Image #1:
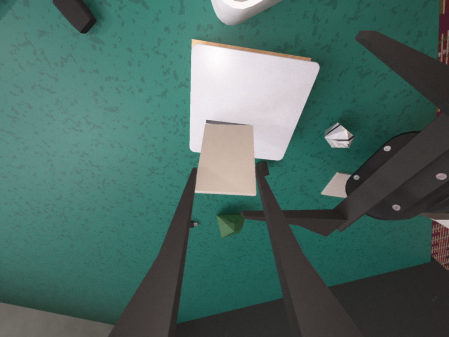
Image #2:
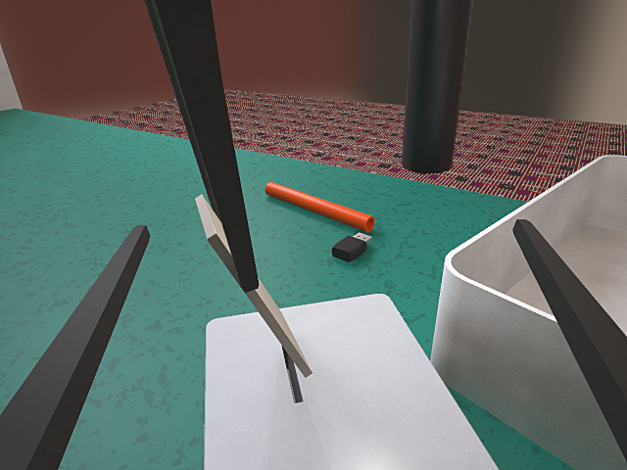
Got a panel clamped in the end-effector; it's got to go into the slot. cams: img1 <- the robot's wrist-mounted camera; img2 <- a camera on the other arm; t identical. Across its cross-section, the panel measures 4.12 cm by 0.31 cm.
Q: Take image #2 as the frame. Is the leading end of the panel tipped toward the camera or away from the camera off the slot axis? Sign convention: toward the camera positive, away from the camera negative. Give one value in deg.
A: -1
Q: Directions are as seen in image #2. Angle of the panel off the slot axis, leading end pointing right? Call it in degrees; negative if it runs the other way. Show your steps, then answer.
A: Leading end at x=292, y=342
50 mm back along its center line: x=226, y=245
If it were straight, that would be at x=285, y=229
The difference has a component of 60.4 px left
At about 2.98 px/mm, that's 60.4 / 2.98 = 20.3 mm
Its rear end leans asin(20.3 / 50) = 24° that way, so its leading end points right
=> +24
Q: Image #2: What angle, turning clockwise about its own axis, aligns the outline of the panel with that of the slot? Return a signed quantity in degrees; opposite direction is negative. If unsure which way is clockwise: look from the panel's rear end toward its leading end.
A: +8
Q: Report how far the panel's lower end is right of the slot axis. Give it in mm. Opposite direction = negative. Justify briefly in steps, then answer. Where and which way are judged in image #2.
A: Leading end at x=292, y=342, slot at x=289, y=361
Gap along the axis ≈ 9.4 mm
Pushed straight in, it lands at x=293, y=359
Its miss has a component of 4.3 px right
Scale that way ≈ 2.48 px/mm
Offset = 4.3 / 2.48 = 1.7 mm
=> +1.7
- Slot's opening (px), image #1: x=228, y=124
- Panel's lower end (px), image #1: x=228, y=125
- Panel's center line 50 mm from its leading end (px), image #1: x=225, y=175
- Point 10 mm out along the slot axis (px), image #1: x=229, y=128
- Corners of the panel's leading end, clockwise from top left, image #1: x=205, y=123, x=252, y=125, x=252, y=127, x=205, y=126
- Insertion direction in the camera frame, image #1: [-0.01, -0.59, 0.81]
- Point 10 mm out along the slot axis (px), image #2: x=288, y=342
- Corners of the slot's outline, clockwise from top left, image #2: x=277, y=328, x=285, y=327, x=303, y=401, x=294, y=403
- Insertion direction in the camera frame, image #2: [0.02, 0.88, 0.47]
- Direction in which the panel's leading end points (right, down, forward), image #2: [0.42, 0.77, 0.47]
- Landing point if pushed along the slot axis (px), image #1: x=228, y=122
